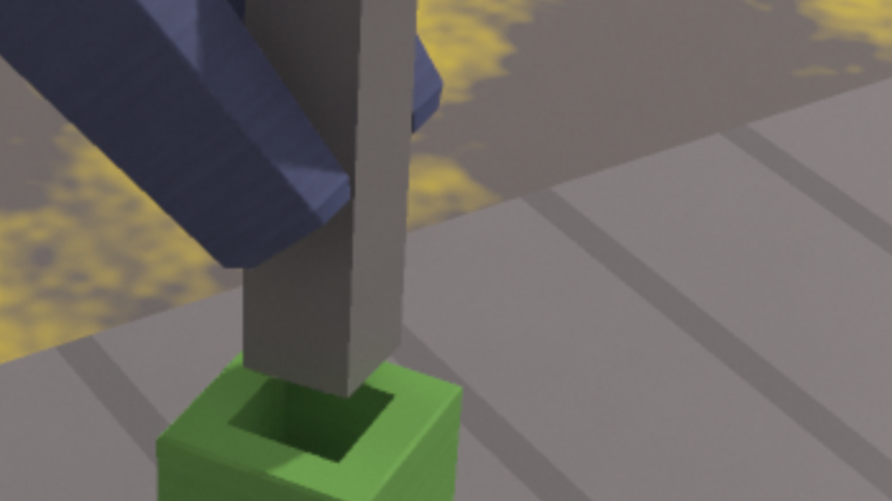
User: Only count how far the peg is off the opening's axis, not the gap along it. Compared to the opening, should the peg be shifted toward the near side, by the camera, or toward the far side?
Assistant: Toward the near side, 4.1 mm.
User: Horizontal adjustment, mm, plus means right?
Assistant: -0.8 mm
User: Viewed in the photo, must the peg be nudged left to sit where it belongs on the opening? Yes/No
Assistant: Yes
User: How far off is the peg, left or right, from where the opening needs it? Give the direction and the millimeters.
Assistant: 0.8 mm right
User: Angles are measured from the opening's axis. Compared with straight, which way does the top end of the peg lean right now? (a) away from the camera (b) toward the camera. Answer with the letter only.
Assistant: a
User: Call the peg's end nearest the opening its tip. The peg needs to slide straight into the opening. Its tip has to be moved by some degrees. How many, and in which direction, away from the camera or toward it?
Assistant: 5.6 degrees, away from the camera.
